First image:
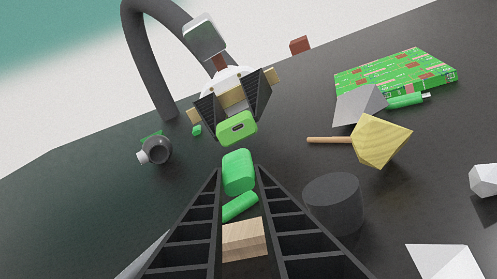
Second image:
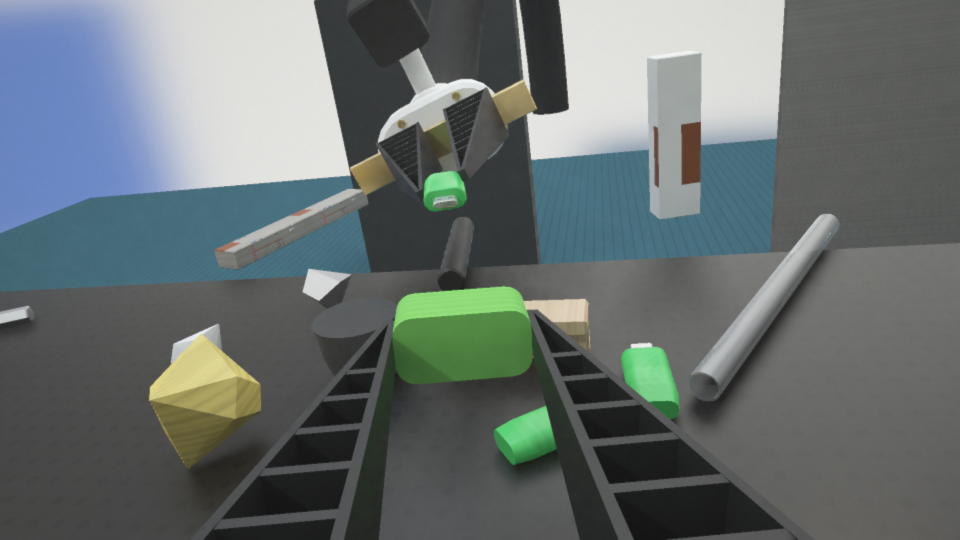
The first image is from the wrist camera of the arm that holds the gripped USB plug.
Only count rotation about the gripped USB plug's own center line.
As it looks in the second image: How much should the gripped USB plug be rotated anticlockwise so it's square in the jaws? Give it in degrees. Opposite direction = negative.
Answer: 18
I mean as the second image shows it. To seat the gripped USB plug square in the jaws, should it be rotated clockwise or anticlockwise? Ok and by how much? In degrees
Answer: anticlockwise, 18°
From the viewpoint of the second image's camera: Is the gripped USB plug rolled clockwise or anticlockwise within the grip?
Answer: clockwise
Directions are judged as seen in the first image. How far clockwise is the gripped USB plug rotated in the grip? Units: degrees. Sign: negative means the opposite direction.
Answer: -18
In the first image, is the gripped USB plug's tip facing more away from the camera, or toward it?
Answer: away
